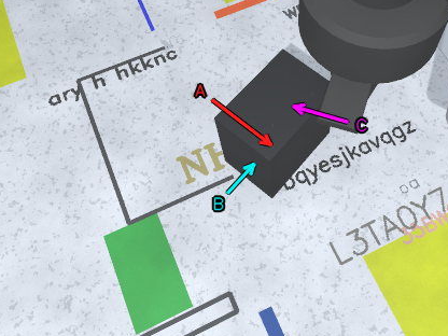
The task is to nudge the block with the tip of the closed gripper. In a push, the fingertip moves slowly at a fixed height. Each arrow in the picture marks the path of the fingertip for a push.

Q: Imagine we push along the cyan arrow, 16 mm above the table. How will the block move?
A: It slides along with almost no turn.
